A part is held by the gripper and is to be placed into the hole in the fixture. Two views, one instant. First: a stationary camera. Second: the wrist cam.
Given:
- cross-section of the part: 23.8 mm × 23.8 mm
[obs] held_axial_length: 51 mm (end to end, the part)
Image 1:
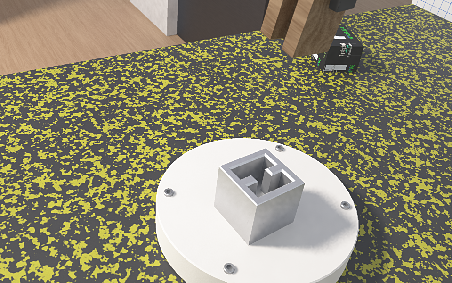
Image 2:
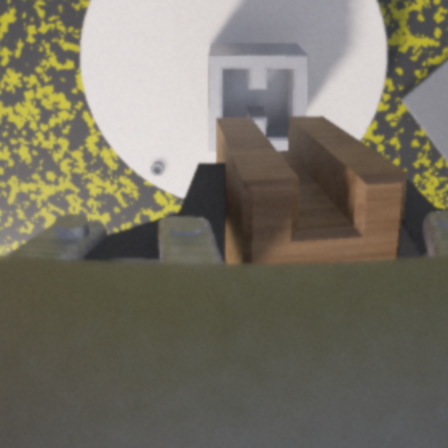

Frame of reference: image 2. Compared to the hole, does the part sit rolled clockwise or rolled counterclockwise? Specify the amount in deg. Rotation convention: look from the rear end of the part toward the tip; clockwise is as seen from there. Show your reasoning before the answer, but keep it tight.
Across its tip, its midline runs from [221, 169] to [314, 166]
Matched to the hole, that would run from [221, 169] to [314, 166]
So it's rolled about 0°
Answer: 0°
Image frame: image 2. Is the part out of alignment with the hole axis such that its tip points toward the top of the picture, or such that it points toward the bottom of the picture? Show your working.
Tip at [268, 167]
50 mm back along its center line: [325, 256]
If it were straight, that would be at [292, 283]
The difference has a component of 24.9 px toward the top of the picture
At about 5.95 px/mm, that's 24.9 / 5.95 = 4.2 mm
Its rear end leans asin(4.2 / 50) = 5° that way, so its tip points toward the bottom of the picture
Answer: down
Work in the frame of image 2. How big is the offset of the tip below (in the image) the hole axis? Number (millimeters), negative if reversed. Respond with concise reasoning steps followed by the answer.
Tip at [268, 167], hole at [257, 104]
Gap along the axis ≈ 80.8 mm
Pushed straight in, it lands at [252, 91]
Its miss has a component of 12.5 px toward the top of the picture
Scale that way ≈ 2.7 px/mm
Offset = 12.5 / 2.7 = 4.6 mm
Answer: -4.6
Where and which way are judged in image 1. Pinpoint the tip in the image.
[293, 43]
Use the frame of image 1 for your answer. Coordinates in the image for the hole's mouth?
[261, 174]
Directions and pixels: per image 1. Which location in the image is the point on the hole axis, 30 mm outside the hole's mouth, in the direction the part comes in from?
[270, 133]
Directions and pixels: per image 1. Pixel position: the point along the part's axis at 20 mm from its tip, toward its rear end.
[307, 3]
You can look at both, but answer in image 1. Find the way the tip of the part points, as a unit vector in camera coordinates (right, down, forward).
[-0.23, 0.75, 0.62]
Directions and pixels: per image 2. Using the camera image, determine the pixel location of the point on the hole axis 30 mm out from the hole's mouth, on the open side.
[262, 126]
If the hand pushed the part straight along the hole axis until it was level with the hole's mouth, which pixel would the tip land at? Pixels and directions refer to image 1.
[265, 169]
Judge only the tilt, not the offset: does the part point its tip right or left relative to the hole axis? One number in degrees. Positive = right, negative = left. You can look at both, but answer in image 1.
-7
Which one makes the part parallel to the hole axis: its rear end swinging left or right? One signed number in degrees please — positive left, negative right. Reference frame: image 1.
7
